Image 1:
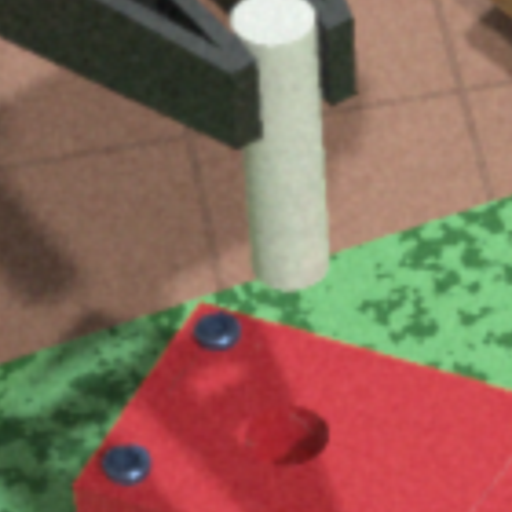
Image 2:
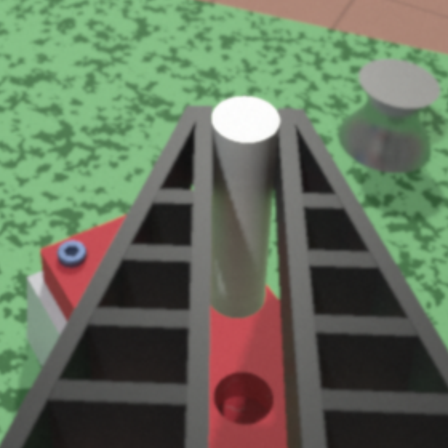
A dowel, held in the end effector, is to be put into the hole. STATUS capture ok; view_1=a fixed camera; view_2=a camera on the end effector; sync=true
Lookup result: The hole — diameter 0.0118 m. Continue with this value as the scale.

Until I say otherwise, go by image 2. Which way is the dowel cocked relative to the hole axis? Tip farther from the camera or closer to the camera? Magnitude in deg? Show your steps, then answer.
If it were straight, the dowel would be seen about 39° from end-on
It's seen about 39° from end-on
Its rear end leans 39 - 39 = 0°
Answer: 0°

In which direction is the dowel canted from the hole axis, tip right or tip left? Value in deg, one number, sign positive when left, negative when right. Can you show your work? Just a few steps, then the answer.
Tip at [236, 294]
30 mm back along its center line: [242, 173]
If it were straight, that would be at [242, 173]
The difference has a component of 0.0 px left
At about 6.22 px/mm, that's 0.0 / 6.22 = 0.0 mm
Its rear end leans asin(0.0 / 30) = 0° that way
Answer: 0

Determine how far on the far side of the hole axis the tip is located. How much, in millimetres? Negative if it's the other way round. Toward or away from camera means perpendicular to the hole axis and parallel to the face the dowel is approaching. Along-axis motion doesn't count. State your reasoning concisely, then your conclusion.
Image 2: tip at [236, 294], hole at [243, 397]
Image 1: tip at [290, 263], hole at [287, 435]
Let g be the gap along the axis, d the offset away from image 2's camera, and s the offset to the right in image 2
s ≈ -2.5 mm
In image 2 it looks 17.0 mm out along the axis: 0.56 g + 0.83 d + 0.01 s = 17.0
In image 1 it looks 22.8 mm out along the axis: 0.7 g - 0.64 d - 0.32 s = 22.8
Solving: g = 31.0 mm, d = -0.4 mm
Answer: -0.4

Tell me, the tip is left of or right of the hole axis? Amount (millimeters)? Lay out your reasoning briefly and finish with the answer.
Tip at [236, 294], hole at [243, 397]
Gap along the axis ≈ 31.0 mm
Pushed straight in, it lands at [230, 398]
Its miss has a component of 13.1 px left
Scale that way ≈ 5.14 px/mm
Offset = 13.1 / 5.14 = 2.5 mm
Answer: 2.5 mm left
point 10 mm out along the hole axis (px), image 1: [283, 384]
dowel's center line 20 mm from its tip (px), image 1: [282, 150]
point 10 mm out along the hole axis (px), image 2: [245, 366]
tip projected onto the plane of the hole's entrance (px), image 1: [301, 427]
